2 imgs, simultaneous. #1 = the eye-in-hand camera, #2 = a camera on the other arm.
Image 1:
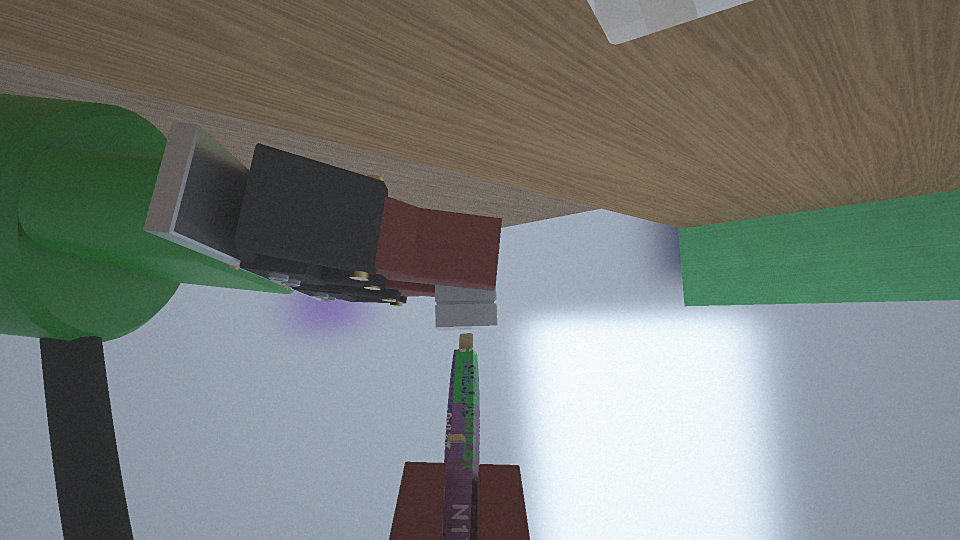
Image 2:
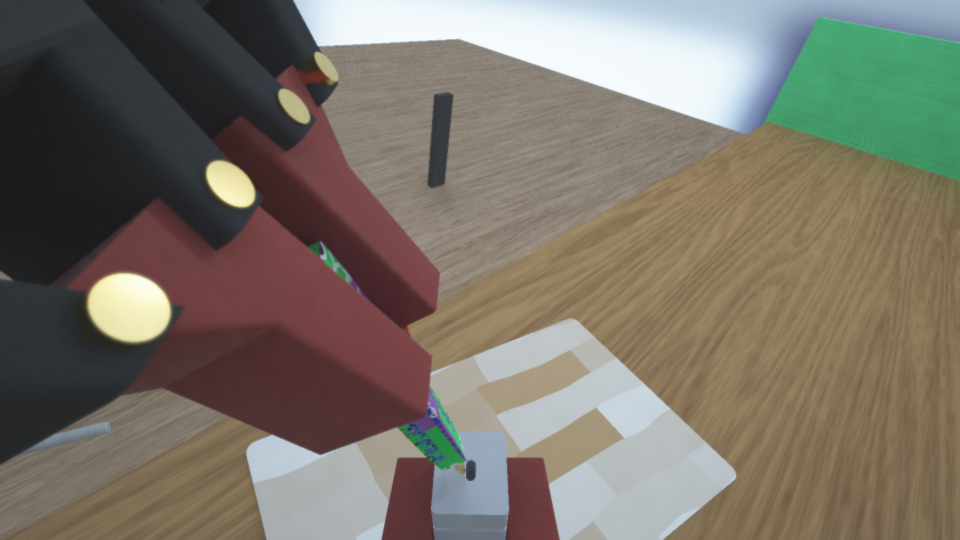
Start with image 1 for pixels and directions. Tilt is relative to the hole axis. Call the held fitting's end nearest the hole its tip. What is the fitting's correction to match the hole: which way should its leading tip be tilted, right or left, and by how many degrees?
Left, 3.2 degrees
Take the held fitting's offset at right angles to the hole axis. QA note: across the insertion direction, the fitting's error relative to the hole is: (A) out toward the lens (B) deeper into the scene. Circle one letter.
A
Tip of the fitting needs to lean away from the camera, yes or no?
No
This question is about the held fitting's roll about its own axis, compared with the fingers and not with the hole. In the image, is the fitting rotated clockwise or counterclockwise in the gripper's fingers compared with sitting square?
counterclockwise
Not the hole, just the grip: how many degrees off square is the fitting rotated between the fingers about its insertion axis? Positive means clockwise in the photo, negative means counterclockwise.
-16.7°
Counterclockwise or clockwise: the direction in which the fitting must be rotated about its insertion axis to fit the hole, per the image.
clockwise
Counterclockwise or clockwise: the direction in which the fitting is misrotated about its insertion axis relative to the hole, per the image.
counterclockwise
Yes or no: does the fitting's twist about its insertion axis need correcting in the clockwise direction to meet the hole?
Yes
